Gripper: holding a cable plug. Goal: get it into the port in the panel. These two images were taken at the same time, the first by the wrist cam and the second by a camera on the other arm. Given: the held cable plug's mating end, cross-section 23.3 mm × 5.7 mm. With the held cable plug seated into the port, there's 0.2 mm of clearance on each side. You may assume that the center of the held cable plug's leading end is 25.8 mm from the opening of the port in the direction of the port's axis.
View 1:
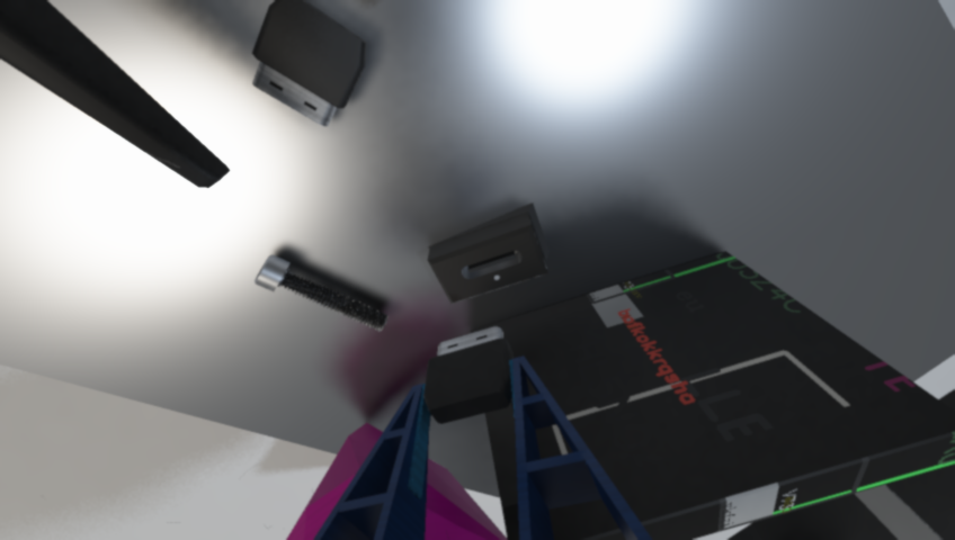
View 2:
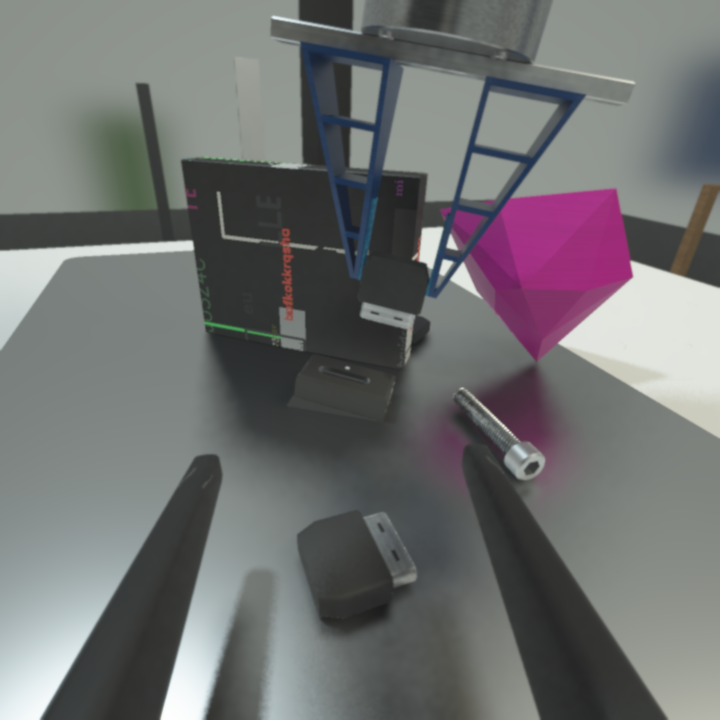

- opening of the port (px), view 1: (491, 265)
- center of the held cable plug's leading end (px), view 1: (470, 339)
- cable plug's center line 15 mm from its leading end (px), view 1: (469, 373)
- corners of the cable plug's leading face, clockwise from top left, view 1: (436, 343), (499, 324), (505, 336), (442, 354)
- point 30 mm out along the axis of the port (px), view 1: (494, 316)
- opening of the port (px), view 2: (344, 374)
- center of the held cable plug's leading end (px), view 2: (385, 321)
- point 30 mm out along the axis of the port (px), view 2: (354, 314)
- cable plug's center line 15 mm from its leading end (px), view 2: (392, 289)
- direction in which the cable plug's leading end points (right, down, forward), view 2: [-0.17, 0.85, 0.50]
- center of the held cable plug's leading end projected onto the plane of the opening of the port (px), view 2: (374, 371)
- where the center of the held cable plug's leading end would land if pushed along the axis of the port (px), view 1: (471, 294)
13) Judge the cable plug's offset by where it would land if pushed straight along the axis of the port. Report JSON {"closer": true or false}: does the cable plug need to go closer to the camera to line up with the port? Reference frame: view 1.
{"closer": true}
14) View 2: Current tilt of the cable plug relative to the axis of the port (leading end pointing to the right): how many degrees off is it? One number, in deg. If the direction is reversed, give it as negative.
0
